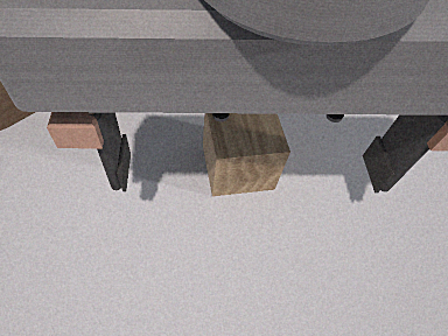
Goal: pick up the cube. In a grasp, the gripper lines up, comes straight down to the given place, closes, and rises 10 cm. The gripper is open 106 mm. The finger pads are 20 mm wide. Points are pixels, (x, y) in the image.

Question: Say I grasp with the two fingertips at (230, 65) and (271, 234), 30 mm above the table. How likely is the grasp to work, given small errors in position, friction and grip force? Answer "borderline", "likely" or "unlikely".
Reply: likely
